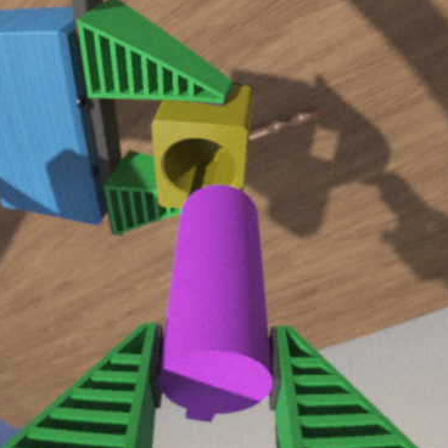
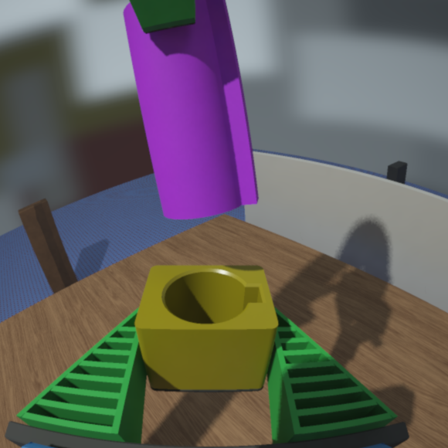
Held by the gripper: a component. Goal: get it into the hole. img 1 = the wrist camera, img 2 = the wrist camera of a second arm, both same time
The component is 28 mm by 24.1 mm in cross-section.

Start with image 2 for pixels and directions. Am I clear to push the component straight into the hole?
No. Tilt the component's rear end 9° right and 6° closer to the camera, pivoting on its tip. Turn it 13° counterclockwise, as seen from its rear end. Move the component 0.7 mm right and 10.3 mm closer to the camera. Then guide it straight in.
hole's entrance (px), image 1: (198, 169)
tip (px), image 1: (219, 218)
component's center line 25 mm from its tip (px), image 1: (218, 271)
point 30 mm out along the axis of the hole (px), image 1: (183, 230)
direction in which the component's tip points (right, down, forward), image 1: [0.00, -0.66, 0.75]
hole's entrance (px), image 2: (206, 292)
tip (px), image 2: (203, 205)
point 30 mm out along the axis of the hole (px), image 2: (206, 198)
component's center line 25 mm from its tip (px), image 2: (188, 121)
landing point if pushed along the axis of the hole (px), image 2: (204, 274)
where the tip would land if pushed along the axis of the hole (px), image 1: (228, 170)
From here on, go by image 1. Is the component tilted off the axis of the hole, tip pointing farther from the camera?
yes
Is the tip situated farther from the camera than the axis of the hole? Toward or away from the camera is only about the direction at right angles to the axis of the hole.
no
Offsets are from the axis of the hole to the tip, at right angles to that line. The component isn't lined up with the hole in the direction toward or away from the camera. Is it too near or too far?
Too near
